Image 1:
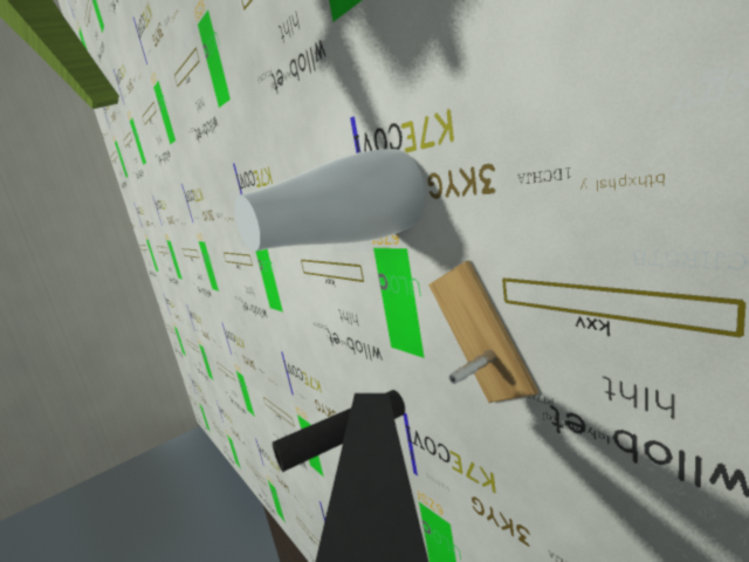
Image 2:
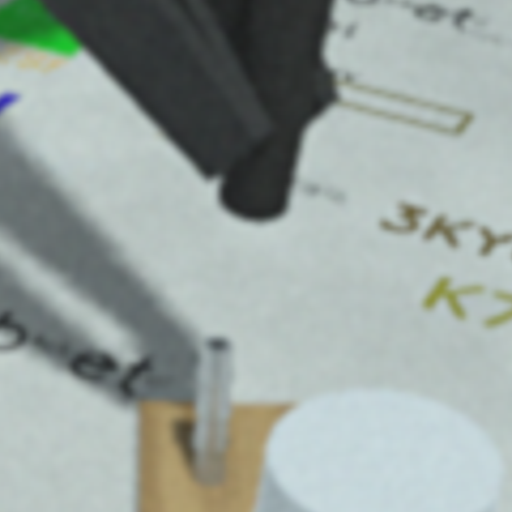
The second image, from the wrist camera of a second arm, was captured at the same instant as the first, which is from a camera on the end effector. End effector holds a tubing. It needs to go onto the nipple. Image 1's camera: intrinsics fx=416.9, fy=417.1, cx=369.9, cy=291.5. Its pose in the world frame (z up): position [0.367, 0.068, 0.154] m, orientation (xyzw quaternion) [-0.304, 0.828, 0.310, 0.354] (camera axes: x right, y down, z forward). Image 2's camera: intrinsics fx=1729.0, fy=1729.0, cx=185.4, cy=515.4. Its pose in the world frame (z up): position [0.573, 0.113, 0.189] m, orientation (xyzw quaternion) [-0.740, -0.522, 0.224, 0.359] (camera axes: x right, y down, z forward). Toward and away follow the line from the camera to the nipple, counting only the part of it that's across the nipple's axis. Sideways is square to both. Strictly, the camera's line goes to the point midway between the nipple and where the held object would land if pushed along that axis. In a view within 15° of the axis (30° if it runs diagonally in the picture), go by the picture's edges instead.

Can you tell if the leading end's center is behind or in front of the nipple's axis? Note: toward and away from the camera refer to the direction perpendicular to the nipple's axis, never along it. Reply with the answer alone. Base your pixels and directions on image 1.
Behind
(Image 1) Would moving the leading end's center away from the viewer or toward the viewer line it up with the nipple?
Toward
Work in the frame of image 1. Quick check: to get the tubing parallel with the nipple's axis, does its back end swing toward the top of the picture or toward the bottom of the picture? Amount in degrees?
6° down
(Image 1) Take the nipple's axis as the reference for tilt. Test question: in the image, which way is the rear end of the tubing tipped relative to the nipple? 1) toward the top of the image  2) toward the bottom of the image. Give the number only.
1
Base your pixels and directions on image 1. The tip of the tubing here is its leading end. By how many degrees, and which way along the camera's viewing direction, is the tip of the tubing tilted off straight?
5° toward the camera
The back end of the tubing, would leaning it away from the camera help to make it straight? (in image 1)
No
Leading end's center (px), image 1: (398, 402)
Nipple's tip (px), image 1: (452, 379)
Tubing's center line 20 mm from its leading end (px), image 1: (348, 424)
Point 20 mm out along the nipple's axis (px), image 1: (415, 402)
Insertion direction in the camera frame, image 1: [0.77, -0.30, 0.56]
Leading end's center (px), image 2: (252, 202)
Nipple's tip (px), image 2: (217, 344)
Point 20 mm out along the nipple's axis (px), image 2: (226, 219)
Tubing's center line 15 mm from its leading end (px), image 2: (273, 103)
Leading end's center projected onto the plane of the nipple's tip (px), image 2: (240, 355)
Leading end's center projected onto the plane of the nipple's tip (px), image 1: (444, 374)
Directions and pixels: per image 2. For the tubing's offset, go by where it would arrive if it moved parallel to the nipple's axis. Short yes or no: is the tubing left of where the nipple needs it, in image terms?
No
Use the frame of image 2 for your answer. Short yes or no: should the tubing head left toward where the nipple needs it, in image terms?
Yes
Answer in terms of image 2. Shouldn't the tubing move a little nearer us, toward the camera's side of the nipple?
No
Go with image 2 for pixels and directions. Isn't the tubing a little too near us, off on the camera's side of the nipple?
Yes
